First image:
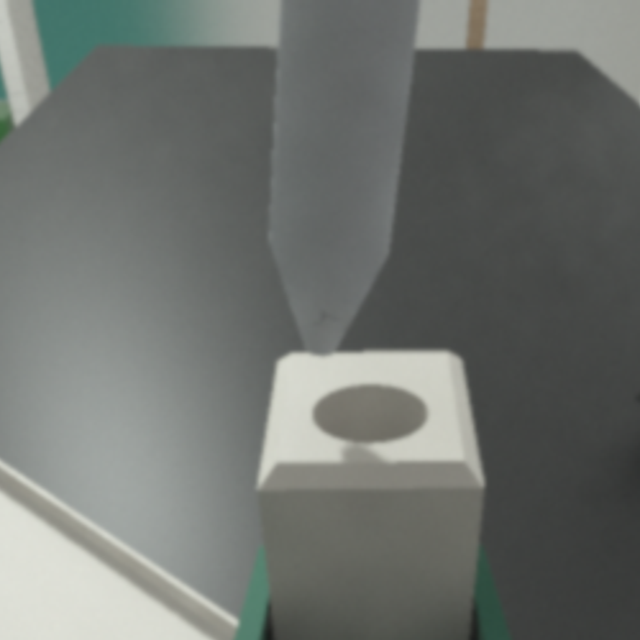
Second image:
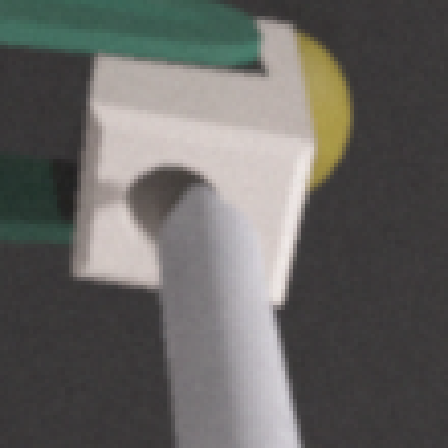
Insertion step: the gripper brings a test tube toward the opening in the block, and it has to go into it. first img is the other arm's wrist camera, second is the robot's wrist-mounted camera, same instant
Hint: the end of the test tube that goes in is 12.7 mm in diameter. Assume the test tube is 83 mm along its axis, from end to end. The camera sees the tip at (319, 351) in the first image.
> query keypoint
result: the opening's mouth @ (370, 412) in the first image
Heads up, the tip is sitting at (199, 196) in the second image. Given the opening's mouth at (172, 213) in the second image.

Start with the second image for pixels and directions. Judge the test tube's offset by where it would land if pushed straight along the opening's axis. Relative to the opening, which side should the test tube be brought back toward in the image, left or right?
Left
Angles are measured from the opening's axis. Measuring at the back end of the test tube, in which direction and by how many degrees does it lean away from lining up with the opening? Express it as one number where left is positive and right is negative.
-4.6°
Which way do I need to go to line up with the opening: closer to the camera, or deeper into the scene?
Deeper into the scene.
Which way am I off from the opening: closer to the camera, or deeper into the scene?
Closer to the camera.
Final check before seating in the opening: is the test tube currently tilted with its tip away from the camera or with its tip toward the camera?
It is tilted with its tip 8.1° toward the camera.
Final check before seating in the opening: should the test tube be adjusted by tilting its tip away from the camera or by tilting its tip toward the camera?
It should be adjusted by tilting its tip 8.1° away from the camera.
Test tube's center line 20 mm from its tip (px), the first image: (337, 155)
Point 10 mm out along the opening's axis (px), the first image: (369, 329)
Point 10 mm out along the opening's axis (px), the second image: (171, 246)
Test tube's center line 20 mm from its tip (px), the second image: (213, 286)
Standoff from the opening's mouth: 6.3 mm
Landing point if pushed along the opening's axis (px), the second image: (199, 176)
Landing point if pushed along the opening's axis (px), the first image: (322, 400)
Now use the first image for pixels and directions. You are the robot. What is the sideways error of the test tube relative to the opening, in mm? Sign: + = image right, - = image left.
-5.6 mm
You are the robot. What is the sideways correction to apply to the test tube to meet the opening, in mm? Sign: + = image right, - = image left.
+5.6 mm
